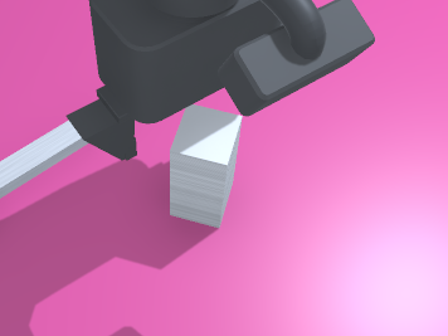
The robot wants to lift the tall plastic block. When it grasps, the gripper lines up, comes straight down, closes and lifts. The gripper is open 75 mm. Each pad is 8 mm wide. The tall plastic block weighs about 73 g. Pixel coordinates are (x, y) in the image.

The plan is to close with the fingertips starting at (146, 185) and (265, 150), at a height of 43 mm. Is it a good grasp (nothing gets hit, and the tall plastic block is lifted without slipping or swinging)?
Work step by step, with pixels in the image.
Way in: clear.
The fingers overlap it by 29 mm from their tips.
Width at the pads: 43 mm
Once gripped, the pads press on it about 10° from head-on.
Weight: about 73 g
Center of mass: (204, 168), 6 mm horizontally from the middle of where it's gripped
The pads can hold that.
Answer: Yes
